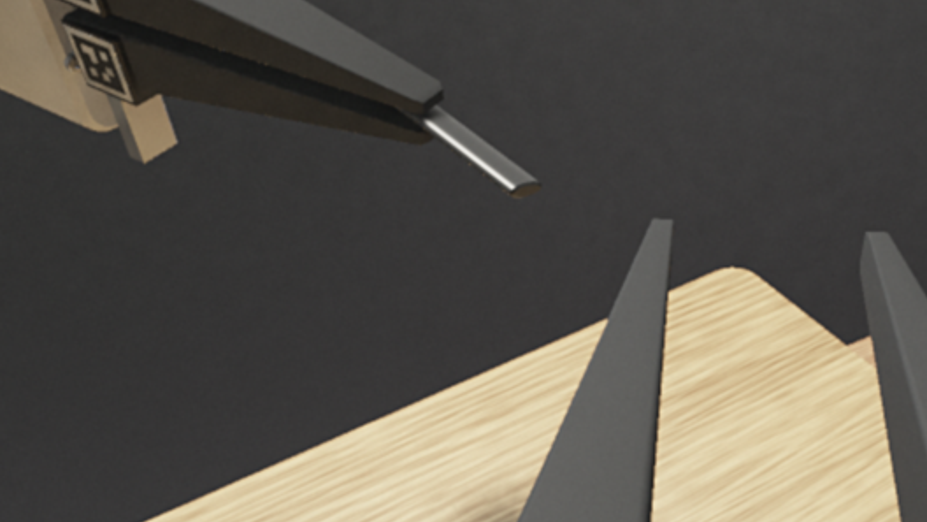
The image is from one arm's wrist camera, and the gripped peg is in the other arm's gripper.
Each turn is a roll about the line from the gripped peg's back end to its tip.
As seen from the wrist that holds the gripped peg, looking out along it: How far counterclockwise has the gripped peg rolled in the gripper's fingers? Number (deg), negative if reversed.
20.0
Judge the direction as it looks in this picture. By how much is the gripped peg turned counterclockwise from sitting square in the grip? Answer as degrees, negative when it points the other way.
-20.0
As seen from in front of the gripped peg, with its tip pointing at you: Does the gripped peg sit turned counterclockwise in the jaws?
No
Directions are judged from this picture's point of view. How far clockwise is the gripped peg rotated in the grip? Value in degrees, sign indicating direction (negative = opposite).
20.0
